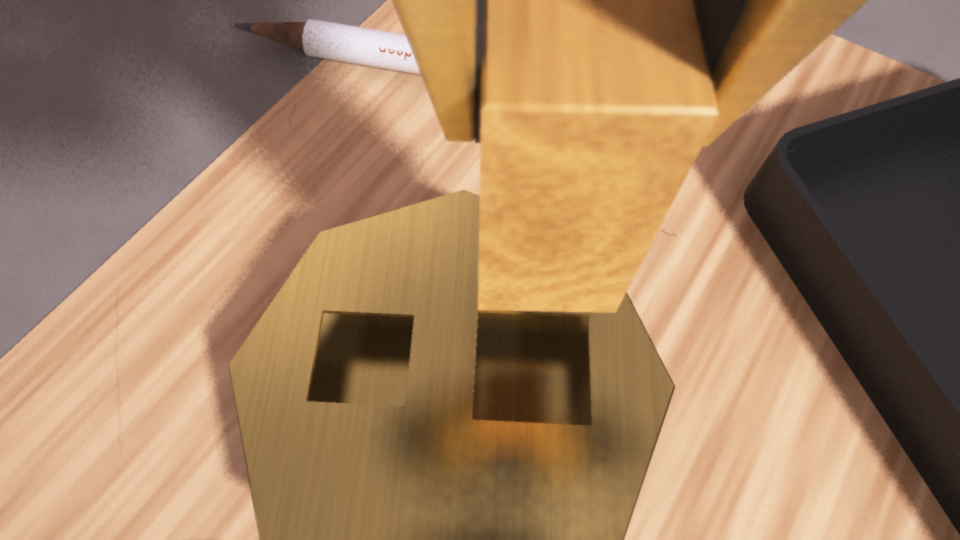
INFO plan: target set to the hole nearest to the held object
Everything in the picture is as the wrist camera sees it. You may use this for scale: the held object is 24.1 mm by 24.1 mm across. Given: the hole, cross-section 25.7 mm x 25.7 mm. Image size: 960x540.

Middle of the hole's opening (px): (532, 365)
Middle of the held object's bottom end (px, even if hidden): (544, 252)
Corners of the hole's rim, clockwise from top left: (478, 309), (588, 314), (592, 425), (472, 419)
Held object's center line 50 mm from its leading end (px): (589, 38)
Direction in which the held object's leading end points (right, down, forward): [-0.01, 0.46, 0.89]
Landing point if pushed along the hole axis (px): (530, 319)
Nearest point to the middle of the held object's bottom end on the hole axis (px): (548, 307)
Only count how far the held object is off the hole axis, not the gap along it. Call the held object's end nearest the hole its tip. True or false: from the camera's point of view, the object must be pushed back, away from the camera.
False
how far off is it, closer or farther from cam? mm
farther, 11 mm
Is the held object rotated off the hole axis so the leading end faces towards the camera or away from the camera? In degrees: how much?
0 degrees
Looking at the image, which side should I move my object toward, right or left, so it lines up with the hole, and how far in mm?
Right, 3 mm
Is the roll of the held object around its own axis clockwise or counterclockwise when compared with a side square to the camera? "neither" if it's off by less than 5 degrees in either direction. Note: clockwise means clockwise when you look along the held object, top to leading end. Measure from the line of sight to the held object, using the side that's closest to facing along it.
Counterclockwise
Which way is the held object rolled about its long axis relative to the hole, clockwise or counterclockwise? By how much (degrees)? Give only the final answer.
Counterclockwise, 2 degrees
